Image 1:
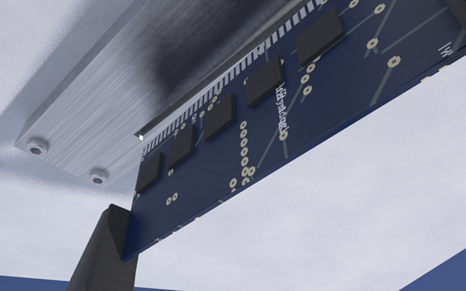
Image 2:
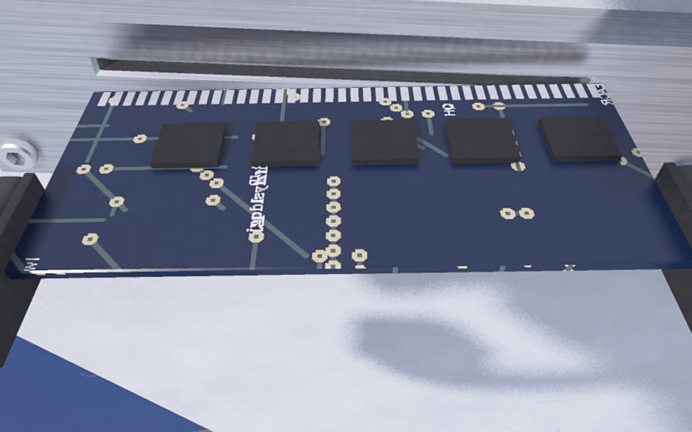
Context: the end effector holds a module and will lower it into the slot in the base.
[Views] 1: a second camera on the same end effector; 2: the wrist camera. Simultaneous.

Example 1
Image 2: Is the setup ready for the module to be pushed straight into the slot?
No. Turn the module 4 degrees clockwise, as seen from its tail end. Then slide it straight in.
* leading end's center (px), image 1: (237, 68)
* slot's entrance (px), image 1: (236, 59)
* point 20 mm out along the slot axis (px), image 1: (238, 113)
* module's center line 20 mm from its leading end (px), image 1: (239, 125)
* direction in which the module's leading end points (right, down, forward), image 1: [-0.01, -0.75, 0.66]
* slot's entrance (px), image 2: (348, 76)
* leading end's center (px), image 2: (347, 90)
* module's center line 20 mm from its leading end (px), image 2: (348, 176)
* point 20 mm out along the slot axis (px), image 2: (349, 157)
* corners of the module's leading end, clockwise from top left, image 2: (105, 90), (589, 82), (586, 90), (108, 98)
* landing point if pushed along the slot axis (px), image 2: (347, 76)
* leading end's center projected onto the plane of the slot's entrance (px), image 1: (237, 58)
